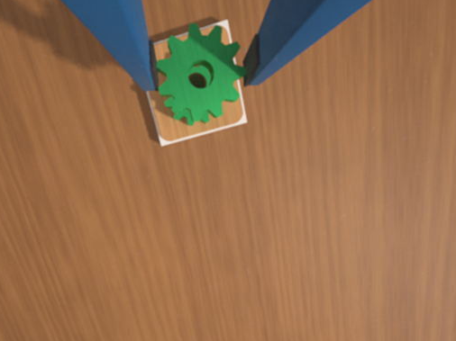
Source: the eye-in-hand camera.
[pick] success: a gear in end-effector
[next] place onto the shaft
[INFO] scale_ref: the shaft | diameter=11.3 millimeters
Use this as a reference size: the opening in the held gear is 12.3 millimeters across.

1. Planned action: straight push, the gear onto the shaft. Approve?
No. Tilt the gear's top 2.1° left, pivoting on its lower end. Move the gear 1.2 mm left and 2.2 mm down in the image. Then slide it straight on.

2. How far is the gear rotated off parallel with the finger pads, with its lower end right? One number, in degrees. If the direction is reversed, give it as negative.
-0.4

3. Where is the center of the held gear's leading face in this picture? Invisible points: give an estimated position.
(198,78)

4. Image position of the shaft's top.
(196,83)

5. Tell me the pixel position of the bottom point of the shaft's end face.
(196,92)

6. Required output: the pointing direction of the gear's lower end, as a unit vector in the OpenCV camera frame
[0.00, -0.32, 0.95]

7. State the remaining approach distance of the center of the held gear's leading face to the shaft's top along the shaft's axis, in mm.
Unclear when looking along the axis: roughly 0 to 5 mm. A look from the side would help.

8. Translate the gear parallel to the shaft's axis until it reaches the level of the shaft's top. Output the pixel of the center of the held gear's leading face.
(198,79)

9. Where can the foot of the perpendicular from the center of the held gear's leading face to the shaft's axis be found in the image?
(196,83)
